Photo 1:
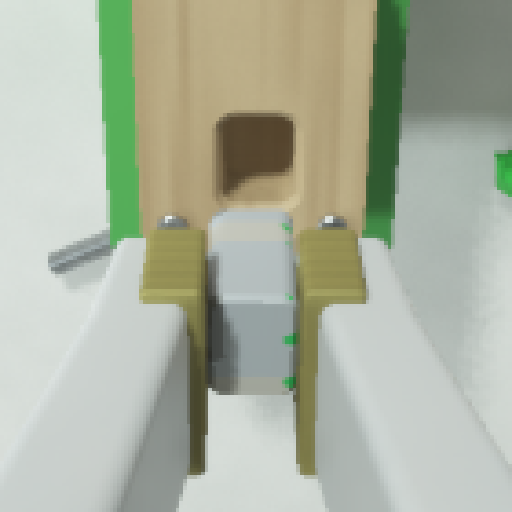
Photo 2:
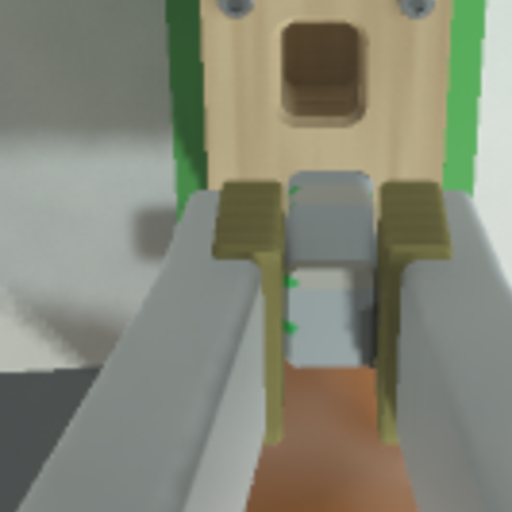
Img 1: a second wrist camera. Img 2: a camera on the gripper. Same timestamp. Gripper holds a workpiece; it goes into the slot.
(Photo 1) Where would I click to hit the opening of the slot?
(258, 163)
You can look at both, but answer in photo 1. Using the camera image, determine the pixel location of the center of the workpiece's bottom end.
(251, 254)
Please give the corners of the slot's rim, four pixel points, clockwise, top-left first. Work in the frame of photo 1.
(221, 119), (296, 119), (294, 206), (221, 206)
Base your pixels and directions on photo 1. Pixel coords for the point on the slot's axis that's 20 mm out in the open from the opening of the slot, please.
(259, 222)
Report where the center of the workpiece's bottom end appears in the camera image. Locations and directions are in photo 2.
(329, 217)
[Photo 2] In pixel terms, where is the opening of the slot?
(319, 73)
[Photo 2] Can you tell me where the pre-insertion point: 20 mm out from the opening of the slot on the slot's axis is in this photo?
(319, 132)
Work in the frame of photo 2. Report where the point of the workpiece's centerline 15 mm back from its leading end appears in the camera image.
(330, 283)
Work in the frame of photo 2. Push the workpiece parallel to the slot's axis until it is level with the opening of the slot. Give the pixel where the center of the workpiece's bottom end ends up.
(328, 96)
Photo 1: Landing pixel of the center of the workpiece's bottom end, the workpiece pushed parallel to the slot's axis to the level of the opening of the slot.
(250, 141)
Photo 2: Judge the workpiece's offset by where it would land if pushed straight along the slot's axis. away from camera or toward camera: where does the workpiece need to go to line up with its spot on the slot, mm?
toward camera, 4.0 mm
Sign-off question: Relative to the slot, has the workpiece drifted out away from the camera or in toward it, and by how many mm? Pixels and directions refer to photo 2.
Out away from the camera, 4.0 mm
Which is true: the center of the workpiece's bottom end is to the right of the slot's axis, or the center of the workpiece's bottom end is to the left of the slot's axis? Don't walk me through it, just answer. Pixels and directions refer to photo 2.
Right
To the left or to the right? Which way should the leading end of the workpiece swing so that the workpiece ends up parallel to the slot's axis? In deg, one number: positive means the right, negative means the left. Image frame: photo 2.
0
